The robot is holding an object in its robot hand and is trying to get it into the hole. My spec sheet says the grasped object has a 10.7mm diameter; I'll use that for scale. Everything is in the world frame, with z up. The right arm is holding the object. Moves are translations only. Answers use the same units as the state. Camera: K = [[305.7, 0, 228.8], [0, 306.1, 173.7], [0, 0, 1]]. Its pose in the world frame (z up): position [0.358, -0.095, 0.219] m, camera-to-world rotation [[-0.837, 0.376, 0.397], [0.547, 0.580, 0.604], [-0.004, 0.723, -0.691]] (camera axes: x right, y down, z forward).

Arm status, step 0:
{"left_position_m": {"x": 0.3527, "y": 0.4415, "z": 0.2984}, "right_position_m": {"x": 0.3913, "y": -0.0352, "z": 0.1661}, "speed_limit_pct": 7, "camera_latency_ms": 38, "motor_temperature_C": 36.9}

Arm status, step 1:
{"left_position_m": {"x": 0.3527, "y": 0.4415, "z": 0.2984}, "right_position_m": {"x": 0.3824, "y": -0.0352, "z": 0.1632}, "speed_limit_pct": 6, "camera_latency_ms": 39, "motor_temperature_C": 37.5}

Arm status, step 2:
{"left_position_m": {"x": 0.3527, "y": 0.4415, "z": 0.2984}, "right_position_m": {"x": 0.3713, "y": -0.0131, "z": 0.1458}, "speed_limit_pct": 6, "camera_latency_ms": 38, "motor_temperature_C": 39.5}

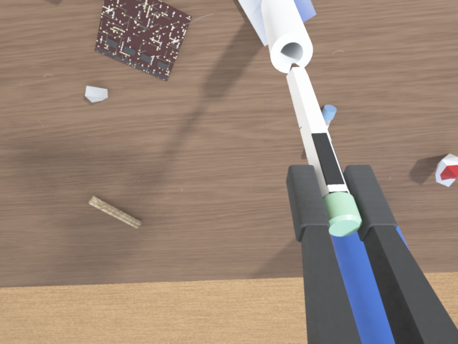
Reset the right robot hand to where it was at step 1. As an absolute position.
{"x": 0.3824, "y": -0.0352, "z": 0.1632}
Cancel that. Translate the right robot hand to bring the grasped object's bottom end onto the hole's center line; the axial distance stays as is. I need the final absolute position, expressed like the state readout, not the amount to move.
{"x": 0.3706, "y": -0.0133, "z": 0.1458}
